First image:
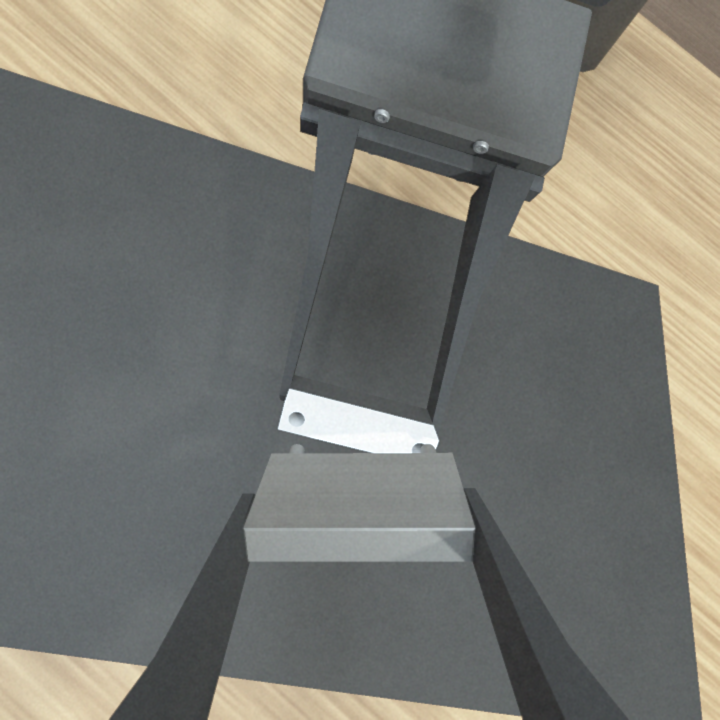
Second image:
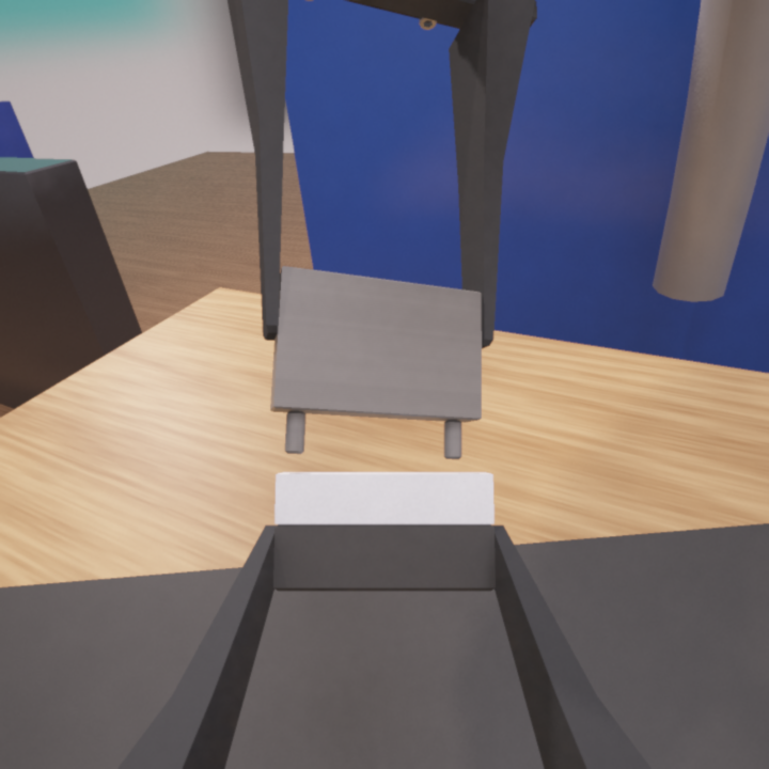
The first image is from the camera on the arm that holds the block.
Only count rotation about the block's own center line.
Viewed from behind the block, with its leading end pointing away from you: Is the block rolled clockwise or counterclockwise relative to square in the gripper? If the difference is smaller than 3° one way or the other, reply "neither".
neither
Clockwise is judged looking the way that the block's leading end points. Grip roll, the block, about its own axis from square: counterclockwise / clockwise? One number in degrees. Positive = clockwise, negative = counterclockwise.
0
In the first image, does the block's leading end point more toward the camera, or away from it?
away
